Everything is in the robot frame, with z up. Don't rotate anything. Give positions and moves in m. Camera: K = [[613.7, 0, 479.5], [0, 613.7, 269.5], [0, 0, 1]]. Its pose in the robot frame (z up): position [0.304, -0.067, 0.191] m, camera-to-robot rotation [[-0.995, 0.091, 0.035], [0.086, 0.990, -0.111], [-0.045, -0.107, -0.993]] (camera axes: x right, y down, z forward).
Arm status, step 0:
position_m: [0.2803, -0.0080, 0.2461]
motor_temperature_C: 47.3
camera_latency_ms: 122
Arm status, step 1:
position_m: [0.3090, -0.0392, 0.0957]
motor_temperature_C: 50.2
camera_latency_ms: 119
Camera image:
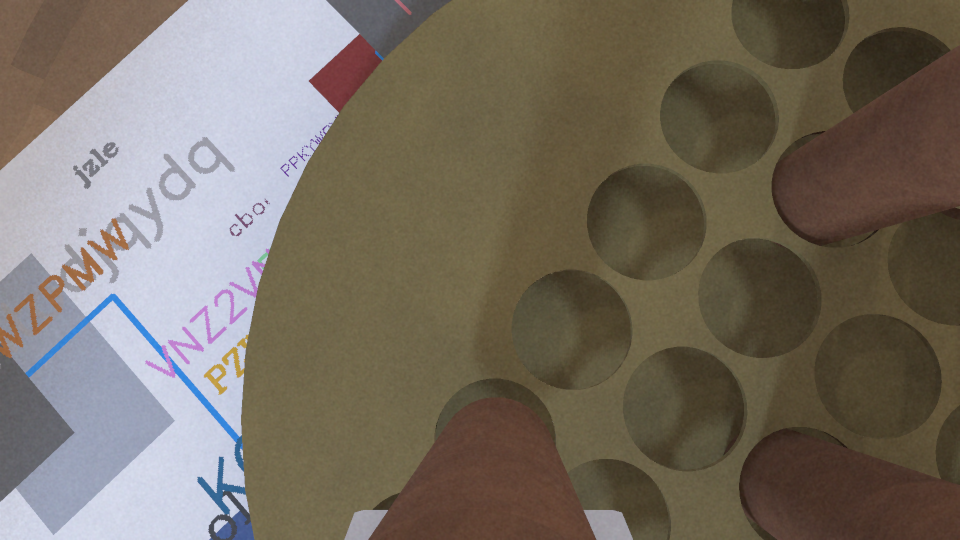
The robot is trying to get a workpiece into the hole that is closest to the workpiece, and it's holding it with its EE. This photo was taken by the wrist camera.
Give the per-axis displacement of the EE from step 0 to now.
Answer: [0.0287, -0.0312, -0.1504]
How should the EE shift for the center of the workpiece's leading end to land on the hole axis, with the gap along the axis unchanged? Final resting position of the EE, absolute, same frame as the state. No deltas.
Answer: [0.3095, -0.0404, 0.0957]
